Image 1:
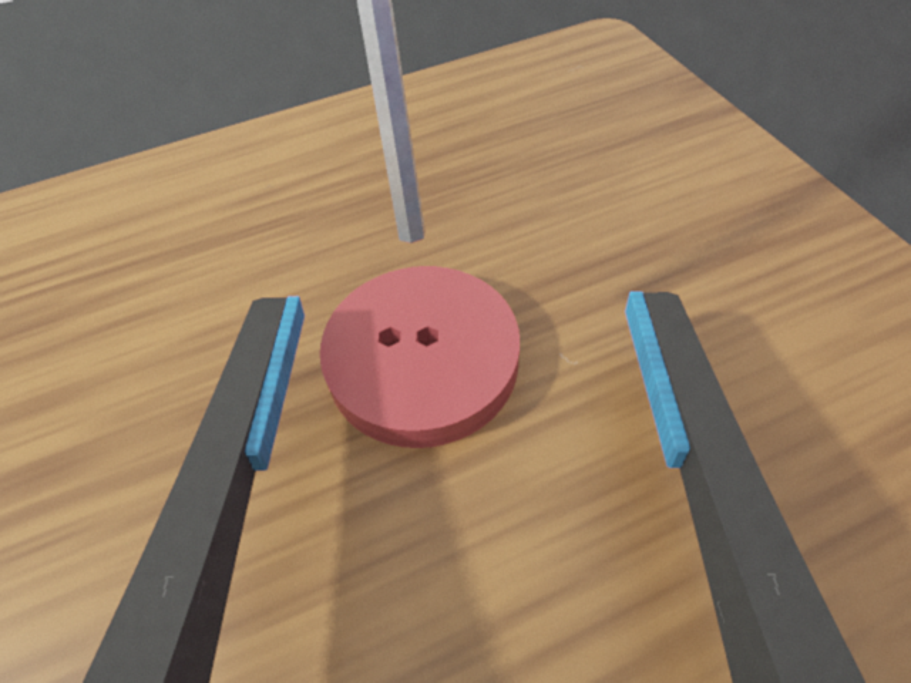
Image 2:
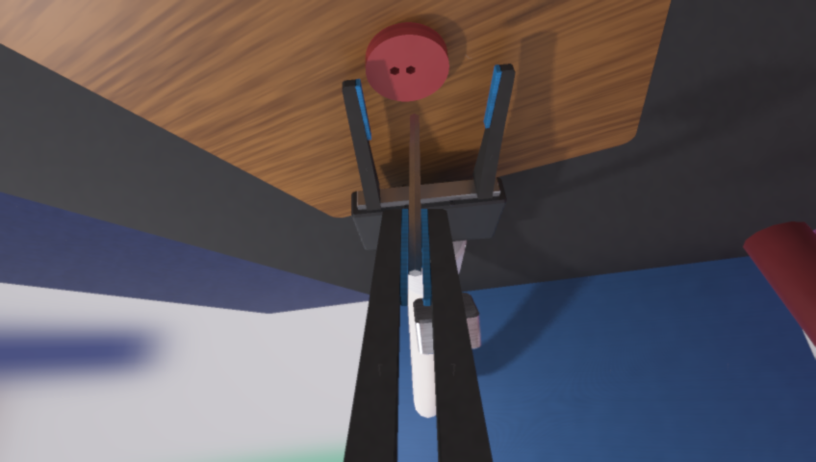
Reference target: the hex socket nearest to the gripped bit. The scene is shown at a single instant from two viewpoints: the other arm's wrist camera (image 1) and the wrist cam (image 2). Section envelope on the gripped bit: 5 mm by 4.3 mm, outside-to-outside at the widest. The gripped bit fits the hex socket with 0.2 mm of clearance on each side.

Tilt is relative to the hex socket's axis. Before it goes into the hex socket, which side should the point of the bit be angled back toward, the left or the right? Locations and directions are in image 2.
It should be angled back toward the left.
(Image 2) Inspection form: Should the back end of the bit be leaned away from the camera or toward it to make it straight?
The back end should be leaned 18° away from the camera.
